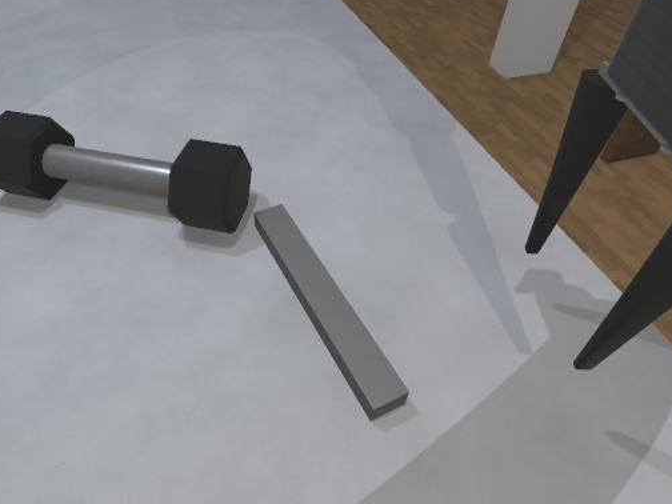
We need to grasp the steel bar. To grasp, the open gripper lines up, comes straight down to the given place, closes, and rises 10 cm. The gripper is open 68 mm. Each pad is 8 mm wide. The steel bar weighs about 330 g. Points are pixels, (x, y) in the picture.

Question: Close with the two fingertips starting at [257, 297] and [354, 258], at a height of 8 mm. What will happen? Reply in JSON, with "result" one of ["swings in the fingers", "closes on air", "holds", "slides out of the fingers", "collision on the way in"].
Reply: {"result": "holds"}
